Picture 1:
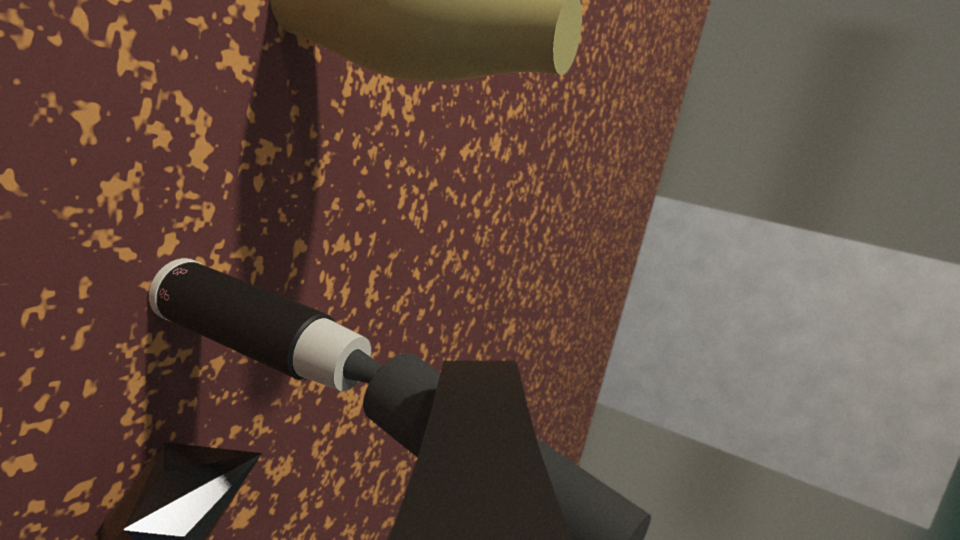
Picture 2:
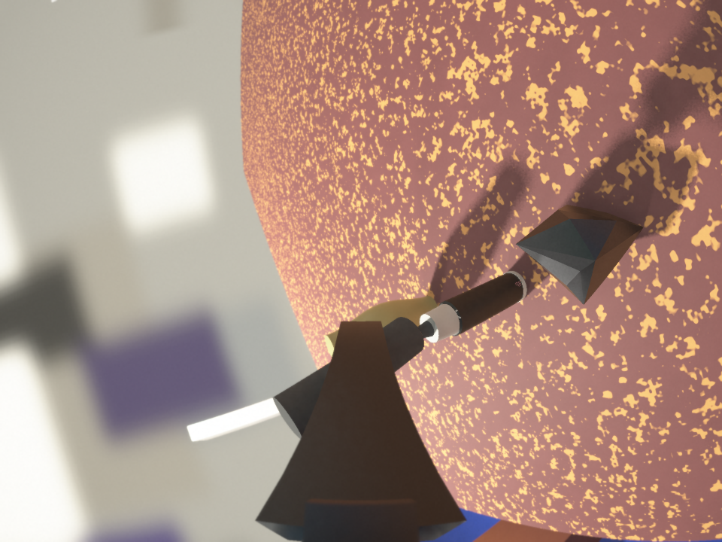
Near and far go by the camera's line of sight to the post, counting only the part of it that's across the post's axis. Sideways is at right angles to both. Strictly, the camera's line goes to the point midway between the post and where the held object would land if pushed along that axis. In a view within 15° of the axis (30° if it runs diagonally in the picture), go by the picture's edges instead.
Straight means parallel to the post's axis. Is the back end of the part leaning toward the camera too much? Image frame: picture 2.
Yes
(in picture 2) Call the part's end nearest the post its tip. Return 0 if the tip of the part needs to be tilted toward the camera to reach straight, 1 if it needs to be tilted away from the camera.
0
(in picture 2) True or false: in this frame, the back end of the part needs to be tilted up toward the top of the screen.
True
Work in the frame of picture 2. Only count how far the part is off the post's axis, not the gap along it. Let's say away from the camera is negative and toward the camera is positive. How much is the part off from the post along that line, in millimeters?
+1.4 mm
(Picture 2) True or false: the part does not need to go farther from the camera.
False
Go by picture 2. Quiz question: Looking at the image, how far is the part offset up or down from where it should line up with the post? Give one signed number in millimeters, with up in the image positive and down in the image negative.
+1.1 mm
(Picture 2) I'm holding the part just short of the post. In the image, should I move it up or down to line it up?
down
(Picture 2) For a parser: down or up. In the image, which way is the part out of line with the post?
up
